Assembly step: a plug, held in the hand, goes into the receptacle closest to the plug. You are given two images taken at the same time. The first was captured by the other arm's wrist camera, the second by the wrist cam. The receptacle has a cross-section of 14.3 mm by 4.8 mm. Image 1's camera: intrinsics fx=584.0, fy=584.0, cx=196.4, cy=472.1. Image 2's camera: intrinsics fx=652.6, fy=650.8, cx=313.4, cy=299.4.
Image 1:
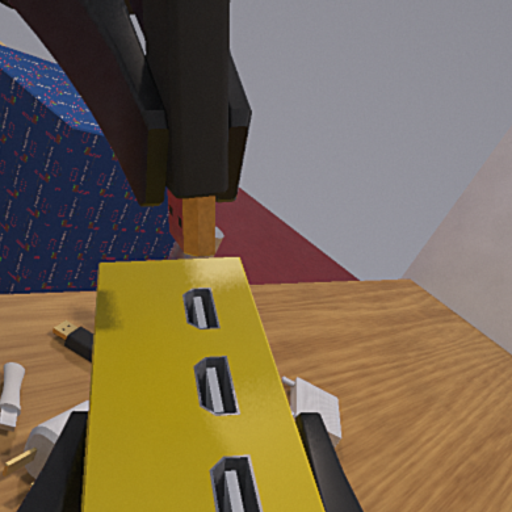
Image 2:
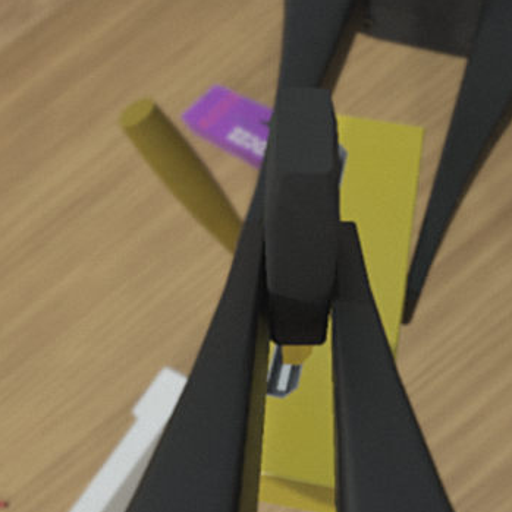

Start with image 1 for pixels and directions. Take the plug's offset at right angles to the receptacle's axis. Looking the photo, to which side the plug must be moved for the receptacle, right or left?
Right
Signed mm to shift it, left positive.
-1.7 mm
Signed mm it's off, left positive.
1.7 mm
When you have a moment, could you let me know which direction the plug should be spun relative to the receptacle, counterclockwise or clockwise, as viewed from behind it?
Clockwise
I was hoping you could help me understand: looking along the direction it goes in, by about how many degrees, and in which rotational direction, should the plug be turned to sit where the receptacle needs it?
10° clockwise
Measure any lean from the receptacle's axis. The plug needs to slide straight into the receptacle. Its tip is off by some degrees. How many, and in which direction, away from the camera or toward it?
3 degrees, toward the camera.
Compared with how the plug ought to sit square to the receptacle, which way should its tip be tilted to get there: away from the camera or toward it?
Away from the camera
